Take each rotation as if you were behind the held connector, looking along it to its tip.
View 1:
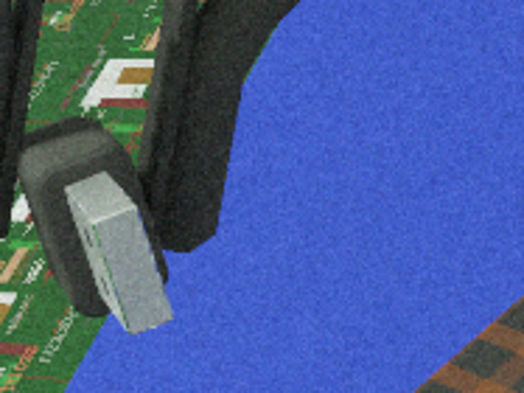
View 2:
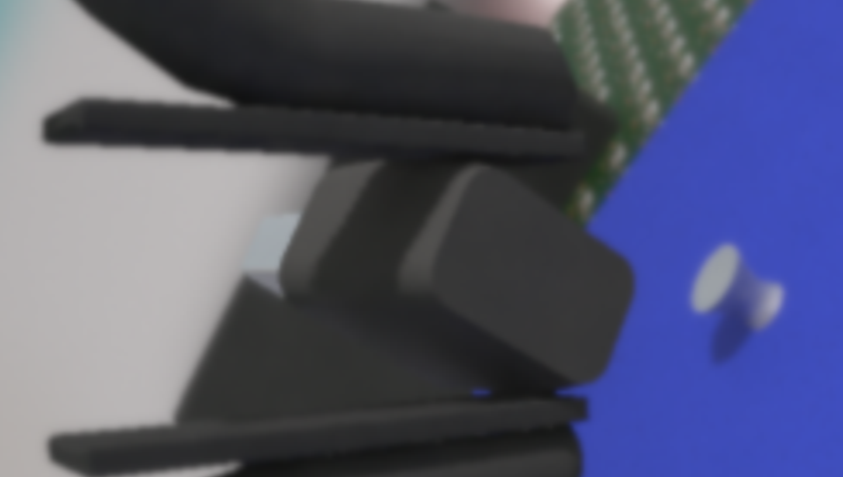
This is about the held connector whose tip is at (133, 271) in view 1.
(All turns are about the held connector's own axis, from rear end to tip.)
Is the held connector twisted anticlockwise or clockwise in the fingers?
Clockwise
